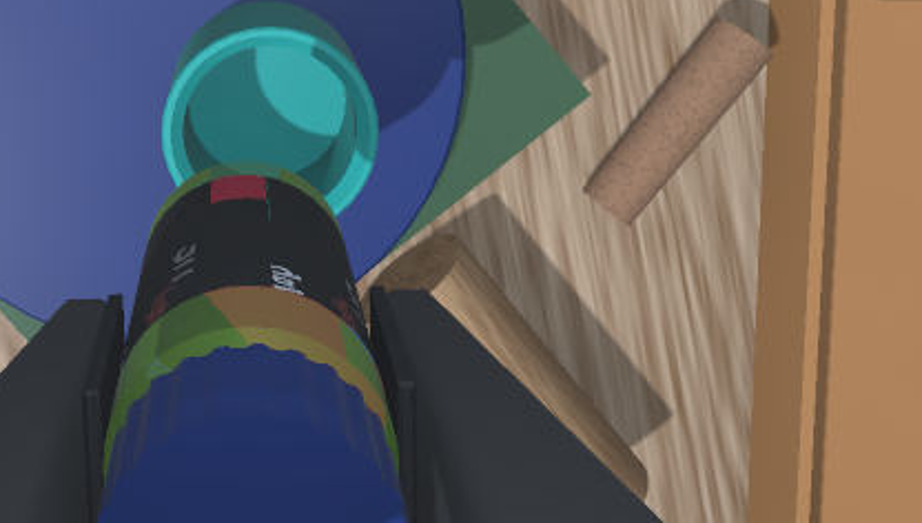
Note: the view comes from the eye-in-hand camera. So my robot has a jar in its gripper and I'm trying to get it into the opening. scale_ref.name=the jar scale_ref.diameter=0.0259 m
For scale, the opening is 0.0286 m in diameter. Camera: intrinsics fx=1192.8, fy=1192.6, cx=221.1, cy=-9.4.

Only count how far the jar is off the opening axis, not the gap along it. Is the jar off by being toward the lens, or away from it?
Away from the lens, 6.1 mm.
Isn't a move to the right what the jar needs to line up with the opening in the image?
Yes
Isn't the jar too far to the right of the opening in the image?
No
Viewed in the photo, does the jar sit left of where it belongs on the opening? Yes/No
Yes
